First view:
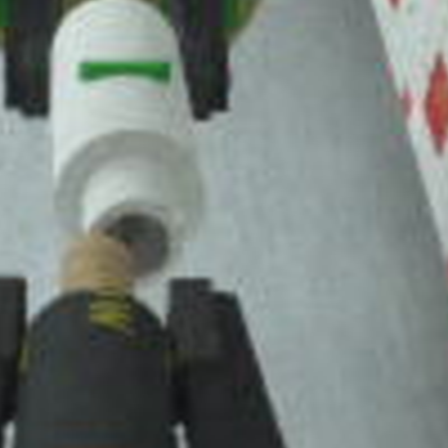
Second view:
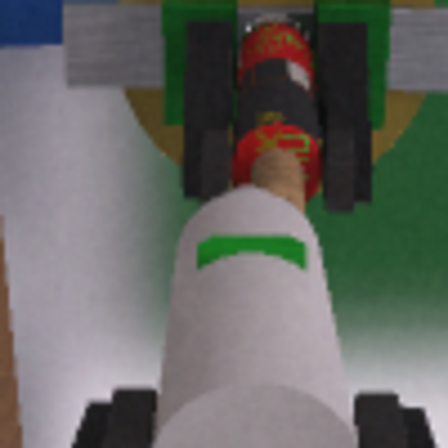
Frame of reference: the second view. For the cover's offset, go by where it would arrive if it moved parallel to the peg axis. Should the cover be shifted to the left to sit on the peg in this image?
No
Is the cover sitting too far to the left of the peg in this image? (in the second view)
Yes
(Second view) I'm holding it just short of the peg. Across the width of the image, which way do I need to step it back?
To the right.
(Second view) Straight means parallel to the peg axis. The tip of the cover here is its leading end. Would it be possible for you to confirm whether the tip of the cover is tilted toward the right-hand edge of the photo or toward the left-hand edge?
It is tilted toward the left-hand edge.
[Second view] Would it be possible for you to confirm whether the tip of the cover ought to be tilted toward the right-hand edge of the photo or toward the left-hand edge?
It ought to be tilted toward the right-hand edge.
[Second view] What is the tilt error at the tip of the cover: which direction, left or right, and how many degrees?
Left, 2°
